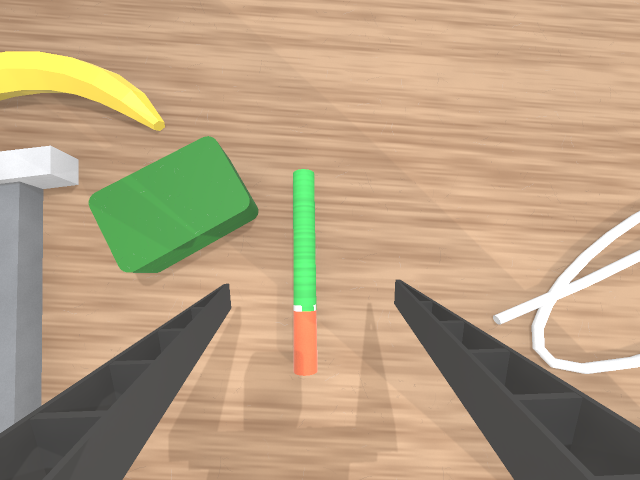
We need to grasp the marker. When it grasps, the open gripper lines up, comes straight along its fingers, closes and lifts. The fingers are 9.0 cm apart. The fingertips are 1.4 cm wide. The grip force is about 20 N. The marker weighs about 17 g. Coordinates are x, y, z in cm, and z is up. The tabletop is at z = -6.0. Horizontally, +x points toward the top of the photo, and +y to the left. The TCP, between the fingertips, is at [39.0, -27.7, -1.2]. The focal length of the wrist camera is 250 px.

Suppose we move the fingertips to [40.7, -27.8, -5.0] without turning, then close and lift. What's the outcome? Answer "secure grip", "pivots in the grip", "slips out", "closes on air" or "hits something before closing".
secure grip
